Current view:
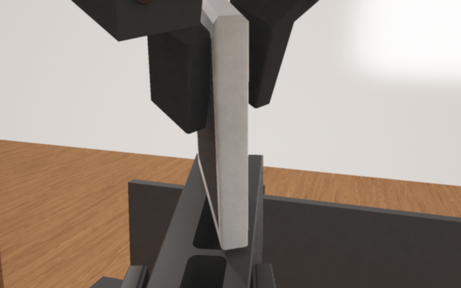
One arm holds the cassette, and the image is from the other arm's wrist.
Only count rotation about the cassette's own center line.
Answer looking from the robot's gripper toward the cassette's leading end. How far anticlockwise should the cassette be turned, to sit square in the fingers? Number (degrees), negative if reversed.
+29.2
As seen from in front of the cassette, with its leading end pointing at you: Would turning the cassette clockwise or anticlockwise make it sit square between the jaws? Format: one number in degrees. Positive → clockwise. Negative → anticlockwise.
+29.2
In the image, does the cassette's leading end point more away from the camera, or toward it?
away
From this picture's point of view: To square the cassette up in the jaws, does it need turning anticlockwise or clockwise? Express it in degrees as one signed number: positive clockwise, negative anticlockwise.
-29.2
